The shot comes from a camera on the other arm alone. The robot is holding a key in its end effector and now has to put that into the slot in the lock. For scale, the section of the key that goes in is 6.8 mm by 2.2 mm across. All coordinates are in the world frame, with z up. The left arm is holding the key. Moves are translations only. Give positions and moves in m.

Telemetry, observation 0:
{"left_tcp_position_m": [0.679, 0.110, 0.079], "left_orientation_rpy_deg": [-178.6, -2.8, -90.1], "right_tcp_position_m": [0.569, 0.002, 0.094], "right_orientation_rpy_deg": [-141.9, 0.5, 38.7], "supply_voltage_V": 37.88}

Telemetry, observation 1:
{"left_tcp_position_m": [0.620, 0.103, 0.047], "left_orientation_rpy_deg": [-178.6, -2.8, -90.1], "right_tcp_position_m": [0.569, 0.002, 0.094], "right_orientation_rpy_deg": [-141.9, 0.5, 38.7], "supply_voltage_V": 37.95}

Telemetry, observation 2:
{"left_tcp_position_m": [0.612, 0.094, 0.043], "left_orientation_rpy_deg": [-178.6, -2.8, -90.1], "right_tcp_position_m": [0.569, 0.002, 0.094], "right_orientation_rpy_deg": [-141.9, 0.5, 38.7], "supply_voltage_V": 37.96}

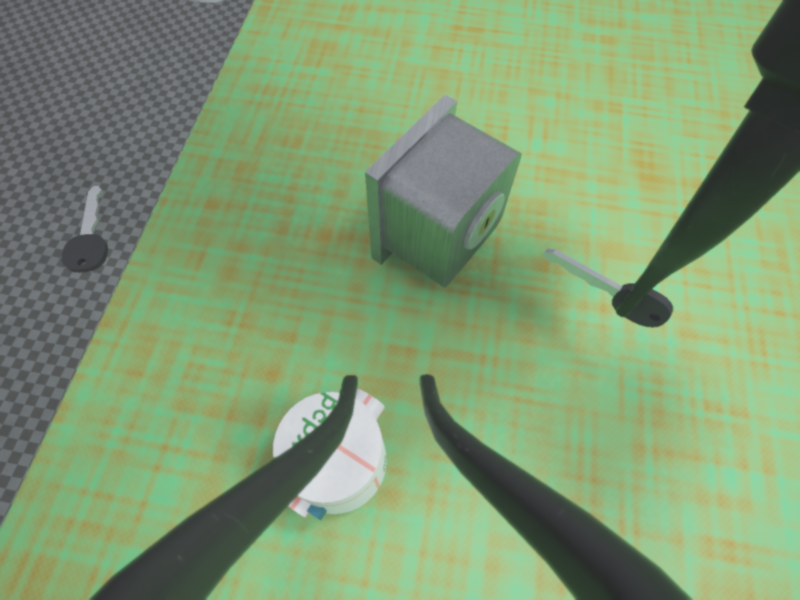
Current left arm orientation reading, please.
[-178.6, -2.8, -90.1]
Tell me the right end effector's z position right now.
0.094 m
